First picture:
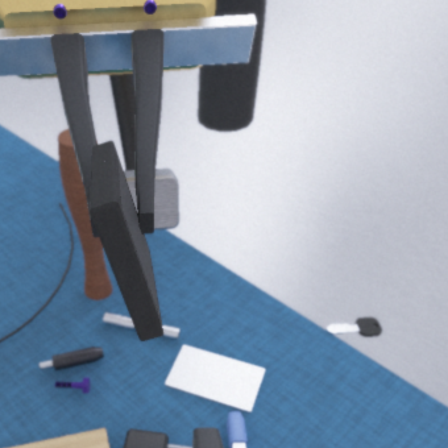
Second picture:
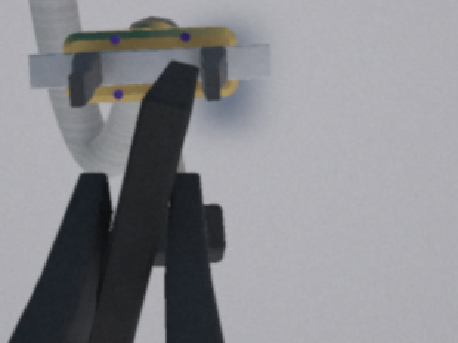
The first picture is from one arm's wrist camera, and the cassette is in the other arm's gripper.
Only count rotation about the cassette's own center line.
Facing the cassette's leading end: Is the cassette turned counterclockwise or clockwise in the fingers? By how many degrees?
14° counterclockwise
